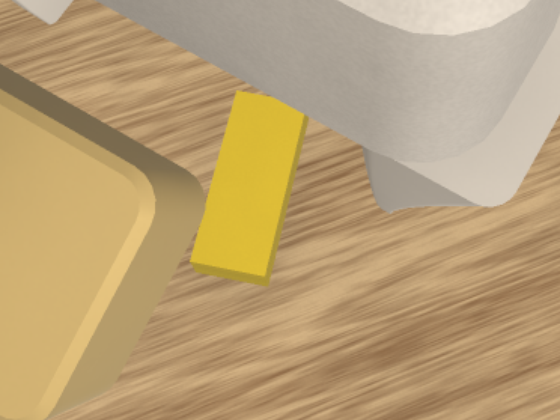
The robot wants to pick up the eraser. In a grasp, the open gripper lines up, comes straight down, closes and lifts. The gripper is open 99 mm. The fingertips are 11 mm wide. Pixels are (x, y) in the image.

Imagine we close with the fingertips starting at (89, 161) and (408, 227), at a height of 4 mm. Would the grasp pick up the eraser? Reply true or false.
true
